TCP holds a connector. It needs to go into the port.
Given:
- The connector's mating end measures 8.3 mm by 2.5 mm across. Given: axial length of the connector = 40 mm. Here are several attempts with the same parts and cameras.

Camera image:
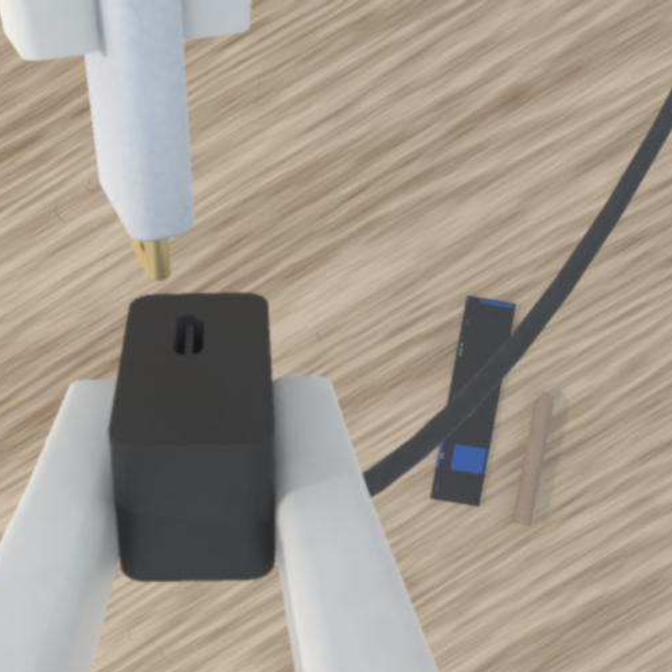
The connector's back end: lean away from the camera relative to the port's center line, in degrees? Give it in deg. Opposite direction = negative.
-9.9
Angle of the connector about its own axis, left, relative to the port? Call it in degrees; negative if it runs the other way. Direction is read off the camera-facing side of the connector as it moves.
-20.4
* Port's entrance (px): [189, 334]
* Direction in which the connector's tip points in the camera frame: [0.03, 0.76, 0.65]

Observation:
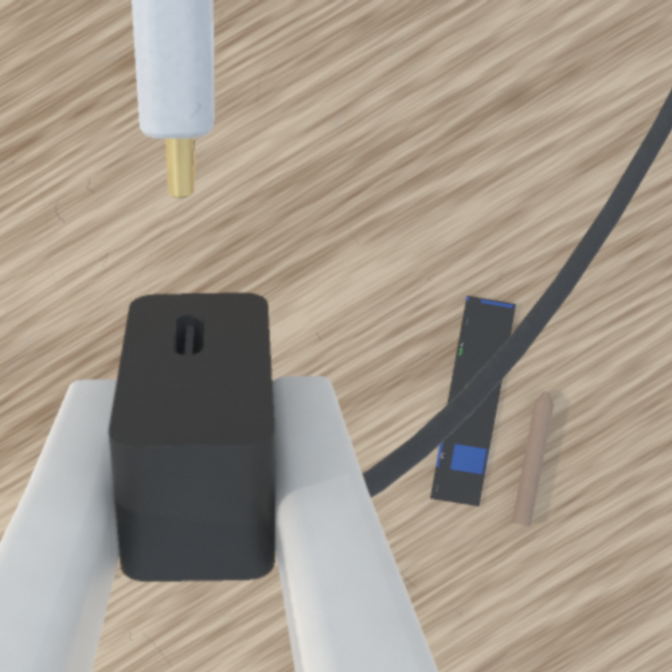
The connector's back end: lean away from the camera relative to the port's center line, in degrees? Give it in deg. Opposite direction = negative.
0.0
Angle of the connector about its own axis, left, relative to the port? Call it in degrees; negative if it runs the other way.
0.0
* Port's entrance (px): [189, 334]
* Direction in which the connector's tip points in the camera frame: [0.02, 0.86, 0.50]

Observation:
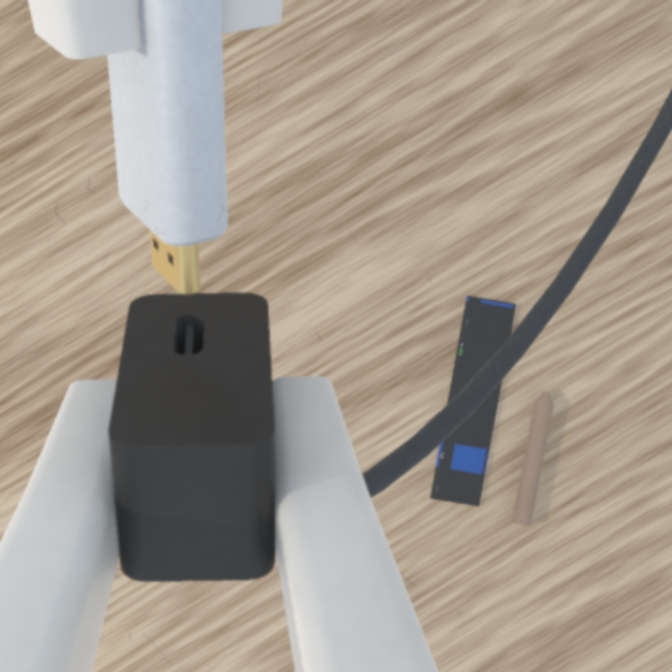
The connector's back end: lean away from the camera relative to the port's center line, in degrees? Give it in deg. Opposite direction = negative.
-2.5
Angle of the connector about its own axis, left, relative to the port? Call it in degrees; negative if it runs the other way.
-27.1
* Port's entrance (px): [189, 334]
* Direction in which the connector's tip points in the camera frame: [0.02, 0.84, 0.54]
